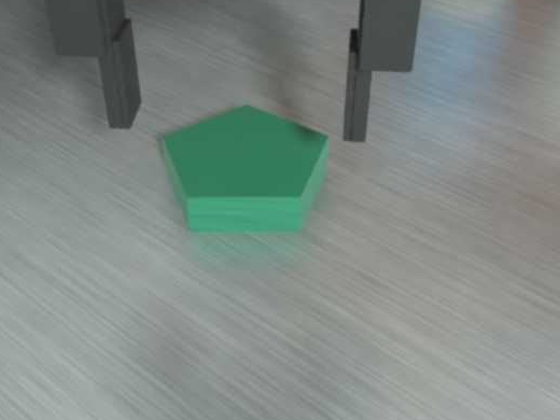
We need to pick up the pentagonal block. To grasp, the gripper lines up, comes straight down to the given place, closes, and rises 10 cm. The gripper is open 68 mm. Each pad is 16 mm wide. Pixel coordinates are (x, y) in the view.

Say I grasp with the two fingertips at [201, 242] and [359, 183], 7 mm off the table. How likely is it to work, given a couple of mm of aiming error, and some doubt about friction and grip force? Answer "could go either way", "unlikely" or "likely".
unlikely
